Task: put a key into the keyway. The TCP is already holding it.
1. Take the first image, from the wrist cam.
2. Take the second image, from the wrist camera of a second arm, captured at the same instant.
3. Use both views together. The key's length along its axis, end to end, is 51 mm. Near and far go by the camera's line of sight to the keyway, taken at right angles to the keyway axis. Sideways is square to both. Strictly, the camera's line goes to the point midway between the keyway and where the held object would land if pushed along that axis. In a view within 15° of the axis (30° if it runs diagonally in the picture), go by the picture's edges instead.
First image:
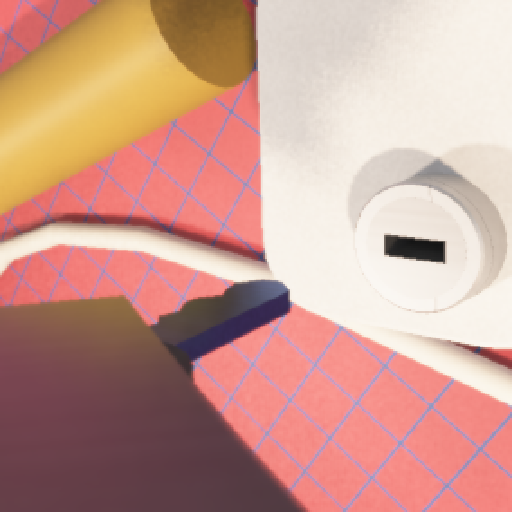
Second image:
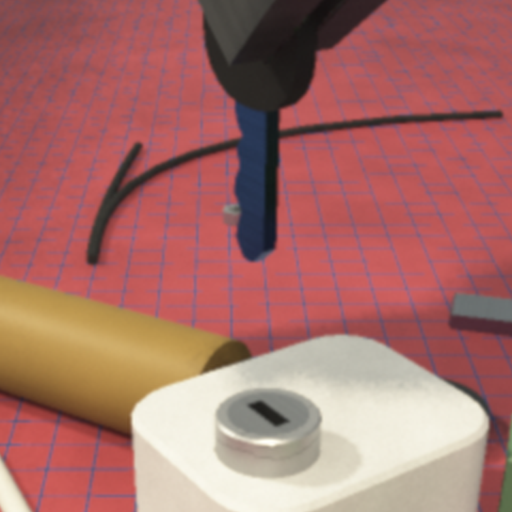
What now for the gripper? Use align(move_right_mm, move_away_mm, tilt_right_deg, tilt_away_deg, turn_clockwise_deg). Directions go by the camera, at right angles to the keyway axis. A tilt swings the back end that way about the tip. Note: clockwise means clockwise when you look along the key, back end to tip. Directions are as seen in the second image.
align(2.5, -3.8, -1, 2, 1)
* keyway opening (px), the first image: (414, 248)
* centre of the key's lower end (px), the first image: (272, 290)
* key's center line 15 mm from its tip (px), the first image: (203, 322)
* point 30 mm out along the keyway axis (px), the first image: (295, 301)
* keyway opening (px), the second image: (268, 413)
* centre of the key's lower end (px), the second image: (254, 258)
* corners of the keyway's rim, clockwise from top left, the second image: (246, 405), (260, 400), (290, 421), (275, 427)
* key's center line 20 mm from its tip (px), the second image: (256, 145)
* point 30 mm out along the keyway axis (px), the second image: (269, 255)
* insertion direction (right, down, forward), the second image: [0.05, 0.84, 0.54]
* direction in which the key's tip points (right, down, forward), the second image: [0.03, 0.82, 0.57]
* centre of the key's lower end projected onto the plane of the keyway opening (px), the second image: (253, 402)
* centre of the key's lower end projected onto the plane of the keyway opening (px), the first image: (383, 243)
